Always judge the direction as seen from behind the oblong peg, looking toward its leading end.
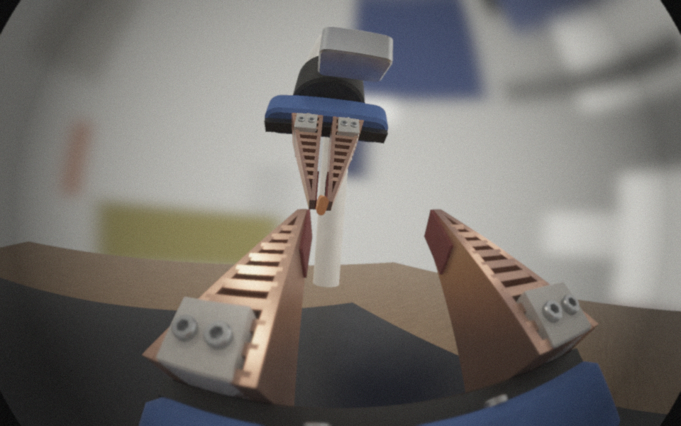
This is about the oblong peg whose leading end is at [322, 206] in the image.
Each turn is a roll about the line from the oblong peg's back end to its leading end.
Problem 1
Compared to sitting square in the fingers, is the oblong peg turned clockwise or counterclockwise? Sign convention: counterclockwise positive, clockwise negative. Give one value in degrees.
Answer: 14
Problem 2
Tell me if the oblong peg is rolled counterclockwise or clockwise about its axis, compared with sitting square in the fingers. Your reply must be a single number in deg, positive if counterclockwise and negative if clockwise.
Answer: 14
